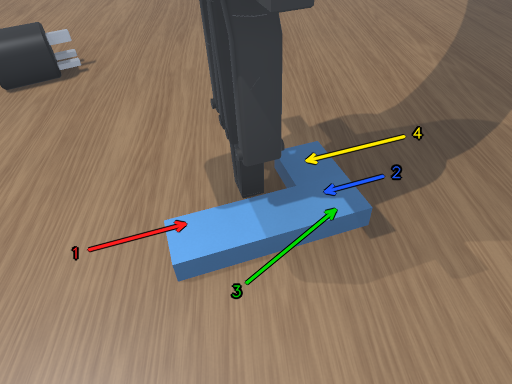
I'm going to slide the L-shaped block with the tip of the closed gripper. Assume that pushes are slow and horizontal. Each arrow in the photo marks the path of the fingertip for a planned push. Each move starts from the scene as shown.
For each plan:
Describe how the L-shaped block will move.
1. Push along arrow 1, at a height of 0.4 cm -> It slides along with almost no turn.
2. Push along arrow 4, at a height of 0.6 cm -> It slides, and turns counterclockwise by about 10° (seen from above).
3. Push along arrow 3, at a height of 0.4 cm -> It slides, and turns counterclockwise by about 10° (seen from above).
